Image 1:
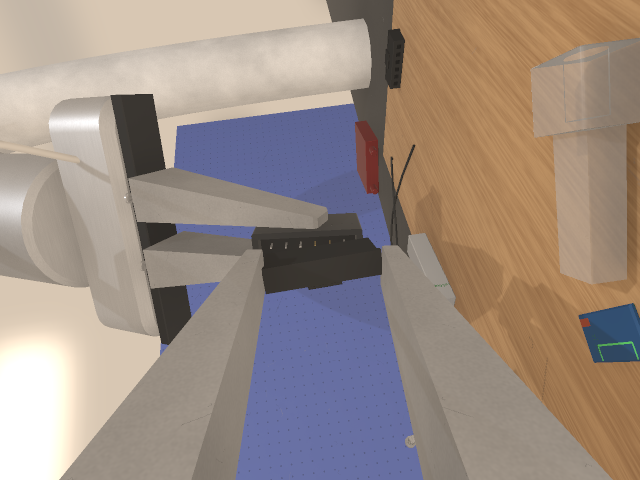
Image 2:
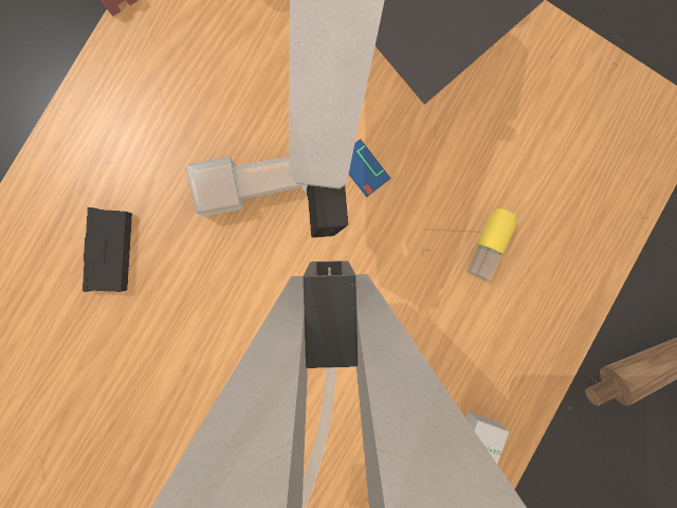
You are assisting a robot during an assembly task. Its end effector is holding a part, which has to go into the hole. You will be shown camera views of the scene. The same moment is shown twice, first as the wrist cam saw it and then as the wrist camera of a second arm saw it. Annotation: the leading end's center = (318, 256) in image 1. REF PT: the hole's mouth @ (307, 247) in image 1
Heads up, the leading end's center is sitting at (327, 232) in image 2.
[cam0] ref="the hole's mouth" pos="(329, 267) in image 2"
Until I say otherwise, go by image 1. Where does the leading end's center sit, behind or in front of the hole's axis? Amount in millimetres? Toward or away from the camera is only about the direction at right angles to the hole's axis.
In front, 0.6 mm

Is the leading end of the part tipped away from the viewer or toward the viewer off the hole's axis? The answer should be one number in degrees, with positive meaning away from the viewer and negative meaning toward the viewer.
4

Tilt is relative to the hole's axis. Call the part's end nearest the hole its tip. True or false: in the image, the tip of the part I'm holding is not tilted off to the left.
False

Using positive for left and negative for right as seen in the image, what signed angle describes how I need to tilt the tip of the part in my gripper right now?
-5°

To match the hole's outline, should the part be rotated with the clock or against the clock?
with

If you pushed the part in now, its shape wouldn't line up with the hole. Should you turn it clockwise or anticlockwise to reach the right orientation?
Turn it clockwise.

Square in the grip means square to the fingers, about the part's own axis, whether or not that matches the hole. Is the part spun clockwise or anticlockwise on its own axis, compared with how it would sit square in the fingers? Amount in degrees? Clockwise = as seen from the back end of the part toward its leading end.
Anticlockwise, 6 degrees
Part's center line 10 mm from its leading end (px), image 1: (321, 264)
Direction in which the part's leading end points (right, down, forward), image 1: [-0.10, -0.26, 0.96]
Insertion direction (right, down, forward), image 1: [-0.01, -0.33, 0.94]
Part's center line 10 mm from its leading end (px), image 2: (324, 201)
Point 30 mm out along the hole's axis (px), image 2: (326, 169)
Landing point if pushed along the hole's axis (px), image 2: (328, 266)
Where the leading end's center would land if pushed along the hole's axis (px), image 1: (318, 246)

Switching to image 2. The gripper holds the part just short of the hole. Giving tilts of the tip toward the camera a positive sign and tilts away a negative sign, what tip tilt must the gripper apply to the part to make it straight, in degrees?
-5°

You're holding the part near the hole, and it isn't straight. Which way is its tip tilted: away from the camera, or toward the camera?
toward
